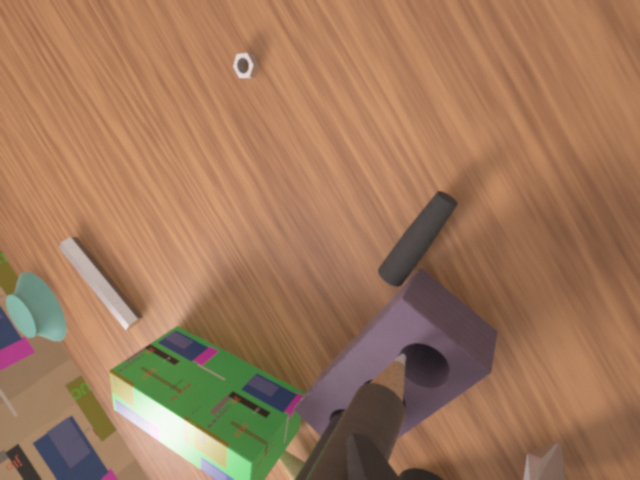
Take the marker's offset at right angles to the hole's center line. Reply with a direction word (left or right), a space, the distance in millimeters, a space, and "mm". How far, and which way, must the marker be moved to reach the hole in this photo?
right 8.1 mm
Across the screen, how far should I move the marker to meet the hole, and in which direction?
8.1 mm to the right
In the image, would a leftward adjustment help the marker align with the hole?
No
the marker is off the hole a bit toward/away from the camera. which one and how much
toward, 1.9 mm
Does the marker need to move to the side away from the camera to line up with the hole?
Yes
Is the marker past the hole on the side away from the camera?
No
